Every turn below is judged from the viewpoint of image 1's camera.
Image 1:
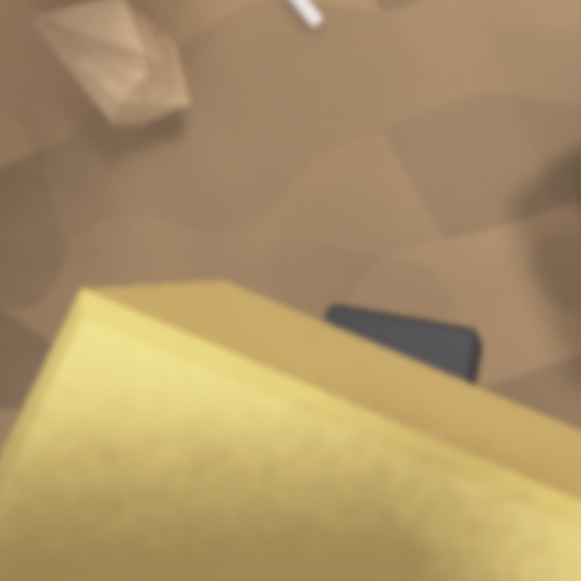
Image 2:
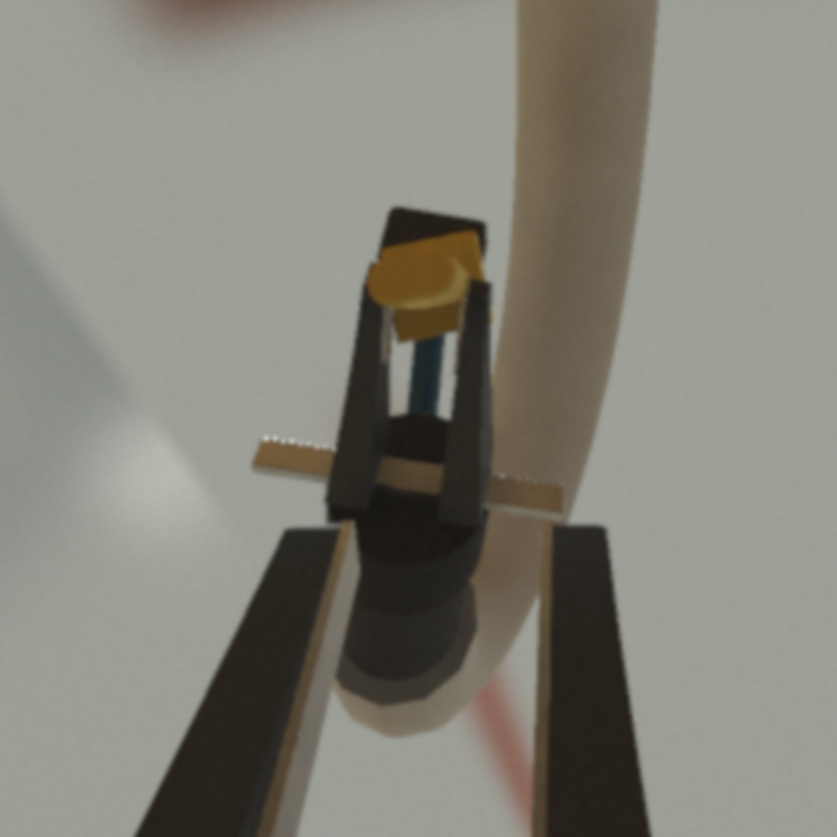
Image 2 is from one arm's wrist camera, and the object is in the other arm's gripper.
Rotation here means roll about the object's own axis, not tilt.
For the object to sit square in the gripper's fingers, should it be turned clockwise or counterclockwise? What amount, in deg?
22° counterclockwise
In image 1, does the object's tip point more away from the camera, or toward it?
Away
